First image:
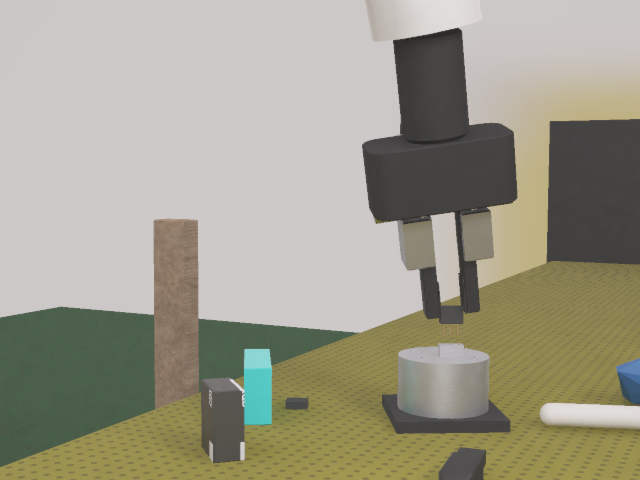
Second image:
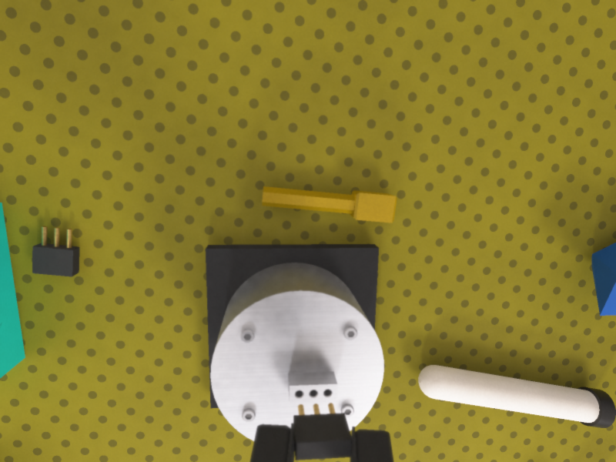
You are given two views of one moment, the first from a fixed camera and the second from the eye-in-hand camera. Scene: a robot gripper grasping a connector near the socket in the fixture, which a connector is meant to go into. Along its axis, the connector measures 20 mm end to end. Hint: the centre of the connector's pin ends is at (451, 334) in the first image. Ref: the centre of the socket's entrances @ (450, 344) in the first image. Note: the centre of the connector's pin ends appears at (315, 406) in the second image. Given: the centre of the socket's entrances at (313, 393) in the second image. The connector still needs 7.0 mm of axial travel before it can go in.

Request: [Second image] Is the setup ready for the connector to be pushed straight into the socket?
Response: Yes. It's lined up and straight, so slide it straight in.

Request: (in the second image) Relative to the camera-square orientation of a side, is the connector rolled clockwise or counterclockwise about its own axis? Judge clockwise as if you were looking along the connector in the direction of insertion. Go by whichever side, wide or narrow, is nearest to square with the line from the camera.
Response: clockwise

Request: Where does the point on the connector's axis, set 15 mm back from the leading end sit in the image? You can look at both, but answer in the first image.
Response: (451, 313)

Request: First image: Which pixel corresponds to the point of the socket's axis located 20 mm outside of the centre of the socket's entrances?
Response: (451, 316)

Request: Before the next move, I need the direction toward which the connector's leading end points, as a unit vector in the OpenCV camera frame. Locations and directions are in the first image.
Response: [-0.01, 1.00, 0.07]

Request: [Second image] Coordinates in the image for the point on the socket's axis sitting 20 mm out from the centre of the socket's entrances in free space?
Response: (320, 432)

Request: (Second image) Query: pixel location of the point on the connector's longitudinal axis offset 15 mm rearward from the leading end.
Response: (321, 437)

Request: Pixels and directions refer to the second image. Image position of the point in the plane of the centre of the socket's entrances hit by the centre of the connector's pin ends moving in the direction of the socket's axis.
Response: (313, 393)

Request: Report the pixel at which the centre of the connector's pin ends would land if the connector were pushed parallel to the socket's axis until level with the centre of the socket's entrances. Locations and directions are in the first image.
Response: (450, 344)

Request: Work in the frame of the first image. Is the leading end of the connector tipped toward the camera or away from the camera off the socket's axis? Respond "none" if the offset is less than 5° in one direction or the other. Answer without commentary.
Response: none
